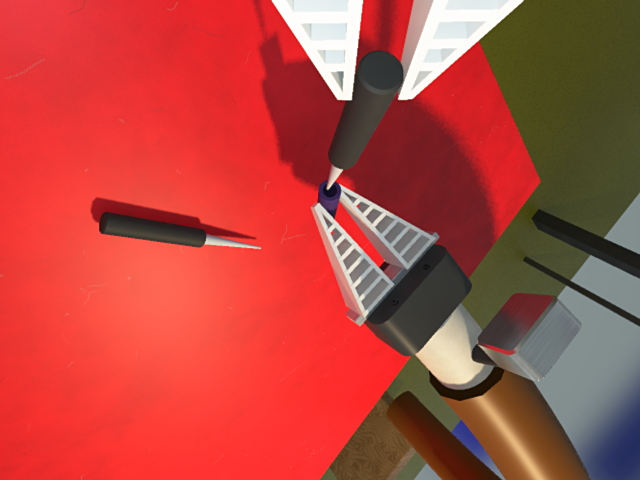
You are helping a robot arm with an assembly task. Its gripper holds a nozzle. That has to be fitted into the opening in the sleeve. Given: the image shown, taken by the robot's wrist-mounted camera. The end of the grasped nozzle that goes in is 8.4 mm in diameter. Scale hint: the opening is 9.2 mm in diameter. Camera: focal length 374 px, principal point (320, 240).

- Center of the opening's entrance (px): (330, 190)
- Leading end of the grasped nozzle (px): (327, 188)
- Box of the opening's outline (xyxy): [322, 183, 337, 197]
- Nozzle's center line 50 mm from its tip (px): (341, 159)
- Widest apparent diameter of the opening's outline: 15 px
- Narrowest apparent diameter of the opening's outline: 14 px
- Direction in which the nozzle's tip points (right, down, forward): [-0.11, 0.15, 0.98]
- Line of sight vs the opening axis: 20.2°
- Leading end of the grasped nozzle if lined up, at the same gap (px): (330, 190)
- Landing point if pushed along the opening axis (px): (327, 188)
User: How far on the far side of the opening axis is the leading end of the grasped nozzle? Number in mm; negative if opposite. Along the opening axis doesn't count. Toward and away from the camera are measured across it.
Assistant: 0.9
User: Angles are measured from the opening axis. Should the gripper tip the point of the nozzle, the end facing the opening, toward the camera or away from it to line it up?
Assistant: Toward the camera
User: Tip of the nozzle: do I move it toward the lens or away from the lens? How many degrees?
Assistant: Toward the lens, 3.0°
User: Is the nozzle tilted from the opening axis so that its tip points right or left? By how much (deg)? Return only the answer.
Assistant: Left, 5.0°
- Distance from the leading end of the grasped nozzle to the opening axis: 1.9 mm
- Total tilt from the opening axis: 5.9°
